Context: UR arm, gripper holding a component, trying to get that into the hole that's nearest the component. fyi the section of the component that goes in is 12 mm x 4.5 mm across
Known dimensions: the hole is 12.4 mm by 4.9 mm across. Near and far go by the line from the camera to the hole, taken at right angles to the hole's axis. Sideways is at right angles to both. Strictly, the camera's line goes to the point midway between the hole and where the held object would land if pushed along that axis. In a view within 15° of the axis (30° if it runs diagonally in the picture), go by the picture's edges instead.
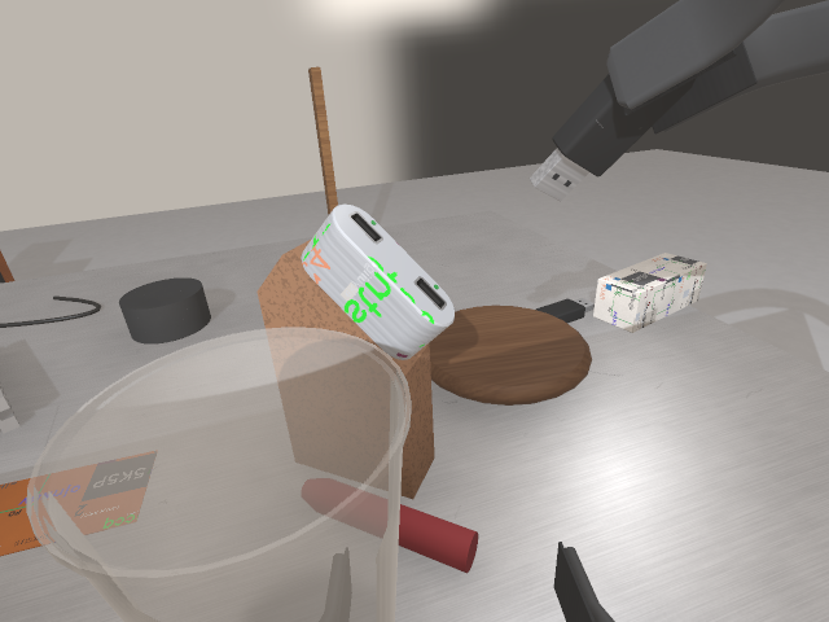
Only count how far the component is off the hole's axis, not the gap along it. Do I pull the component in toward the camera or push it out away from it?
Pull it in toward the camera, 7.9 mm.
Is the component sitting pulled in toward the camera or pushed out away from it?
Pushed out away from the camera, 7.9 mm.
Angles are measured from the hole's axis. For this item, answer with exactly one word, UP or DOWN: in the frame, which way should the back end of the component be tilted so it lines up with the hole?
DOWN
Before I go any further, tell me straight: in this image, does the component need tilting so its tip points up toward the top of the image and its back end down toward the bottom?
Yes
